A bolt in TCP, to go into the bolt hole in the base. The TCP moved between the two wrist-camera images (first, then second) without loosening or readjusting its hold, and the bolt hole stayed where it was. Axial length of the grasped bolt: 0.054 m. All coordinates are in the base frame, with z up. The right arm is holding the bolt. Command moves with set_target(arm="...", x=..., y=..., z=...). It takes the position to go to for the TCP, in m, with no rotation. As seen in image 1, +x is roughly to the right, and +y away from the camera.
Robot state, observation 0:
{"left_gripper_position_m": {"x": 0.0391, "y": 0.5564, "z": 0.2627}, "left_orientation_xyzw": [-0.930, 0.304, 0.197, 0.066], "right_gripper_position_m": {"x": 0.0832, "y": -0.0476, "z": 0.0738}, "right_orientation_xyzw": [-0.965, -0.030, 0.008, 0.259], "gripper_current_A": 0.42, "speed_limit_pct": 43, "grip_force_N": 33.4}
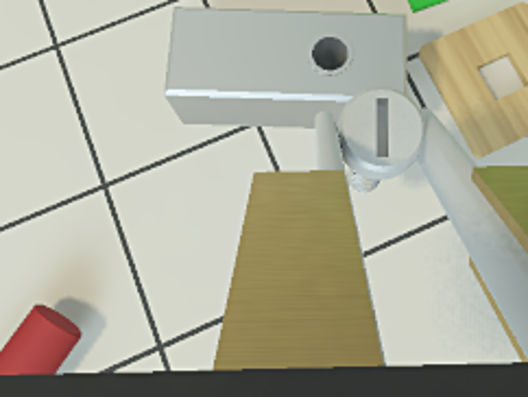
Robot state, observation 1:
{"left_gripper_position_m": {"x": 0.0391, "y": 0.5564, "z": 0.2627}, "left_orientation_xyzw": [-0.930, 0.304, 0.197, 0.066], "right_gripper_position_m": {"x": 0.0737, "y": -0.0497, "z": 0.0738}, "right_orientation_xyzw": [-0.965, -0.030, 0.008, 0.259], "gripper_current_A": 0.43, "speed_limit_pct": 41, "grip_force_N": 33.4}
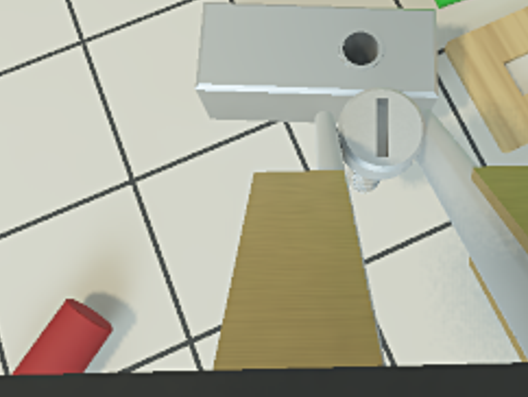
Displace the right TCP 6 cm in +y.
set_target(arm="right", x=0.0737, y=0.0103, z=0.0738)
